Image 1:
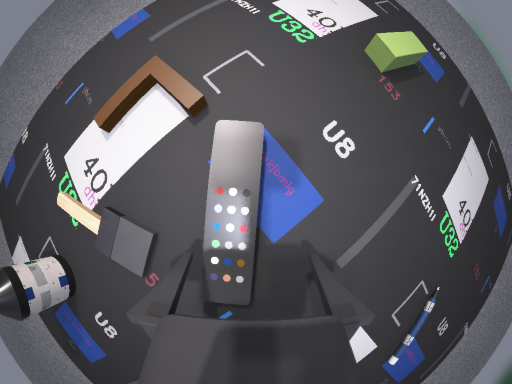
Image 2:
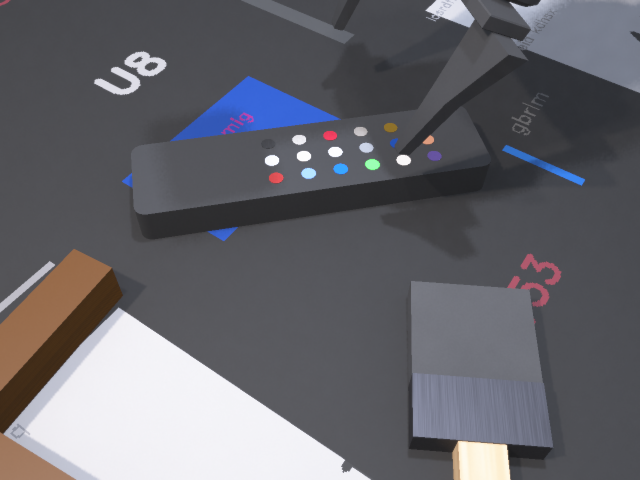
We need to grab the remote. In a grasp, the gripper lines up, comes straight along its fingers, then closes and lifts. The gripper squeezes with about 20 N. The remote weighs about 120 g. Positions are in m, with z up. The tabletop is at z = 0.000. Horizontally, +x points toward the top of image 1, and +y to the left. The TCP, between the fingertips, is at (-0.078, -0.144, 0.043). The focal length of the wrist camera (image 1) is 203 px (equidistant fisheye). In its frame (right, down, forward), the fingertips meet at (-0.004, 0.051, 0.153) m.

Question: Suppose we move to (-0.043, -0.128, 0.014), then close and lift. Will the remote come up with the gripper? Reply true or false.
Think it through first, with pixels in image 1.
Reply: Open fingertips: (184, 210) and (284, 212)
Their height above the table: 0.014 m
Way in: clear.
The fingers overlap it by 0.006 m from their tips.
Width at the pads: 0.046 m
Once gripped, the pads press on it about 5° from head-on.
Weight: about 120 g
Center of mass: (232, 213)
The pads can hold that.
Answer: true

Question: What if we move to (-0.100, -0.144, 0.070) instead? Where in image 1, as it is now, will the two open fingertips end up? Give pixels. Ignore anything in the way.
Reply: (184, 293) and (317, 294)

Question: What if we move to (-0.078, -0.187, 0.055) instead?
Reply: (246, 260) and (363, 254)
